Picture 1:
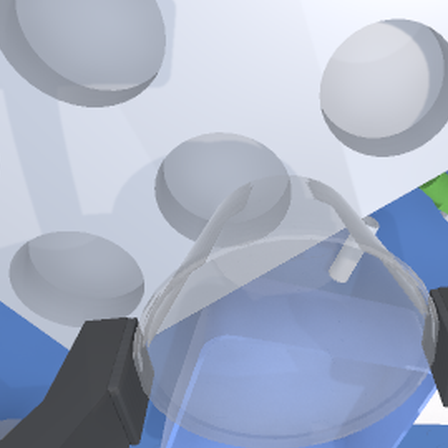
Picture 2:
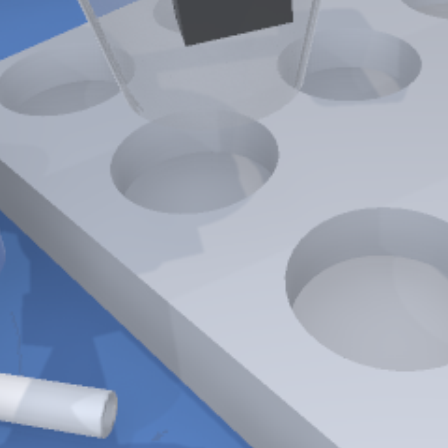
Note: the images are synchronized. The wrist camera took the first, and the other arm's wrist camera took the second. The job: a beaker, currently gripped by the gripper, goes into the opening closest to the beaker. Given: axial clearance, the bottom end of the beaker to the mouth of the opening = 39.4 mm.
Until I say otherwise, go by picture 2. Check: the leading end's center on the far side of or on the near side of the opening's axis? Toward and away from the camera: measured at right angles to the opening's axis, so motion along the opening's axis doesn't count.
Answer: near side
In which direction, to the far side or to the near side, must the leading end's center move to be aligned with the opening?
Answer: far side
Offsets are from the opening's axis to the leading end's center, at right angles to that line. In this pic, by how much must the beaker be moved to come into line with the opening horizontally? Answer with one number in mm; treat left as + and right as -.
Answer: +7.7 mm
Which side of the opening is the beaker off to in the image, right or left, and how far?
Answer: Right, 7.7 mm
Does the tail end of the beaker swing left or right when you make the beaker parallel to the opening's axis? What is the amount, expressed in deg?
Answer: 0°
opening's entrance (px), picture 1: [224, 193]
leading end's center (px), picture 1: [284, 240]
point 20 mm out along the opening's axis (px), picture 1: [220, 223]
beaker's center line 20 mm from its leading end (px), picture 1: [287, 285]
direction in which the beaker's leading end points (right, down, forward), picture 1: [-0.12, -0.48, 0.87]
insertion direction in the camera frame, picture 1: [-0.12, -0.48, 0.87]
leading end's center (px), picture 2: [213, 77]
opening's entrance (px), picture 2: [194, 156]
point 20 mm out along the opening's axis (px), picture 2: [187, 101]
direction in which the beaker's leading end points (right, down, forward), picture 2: [0.08, 0.86, 0.50]
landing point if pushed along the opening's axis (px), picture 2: [226, 197]
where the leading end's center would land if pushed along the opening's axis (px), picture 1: [280, 178]
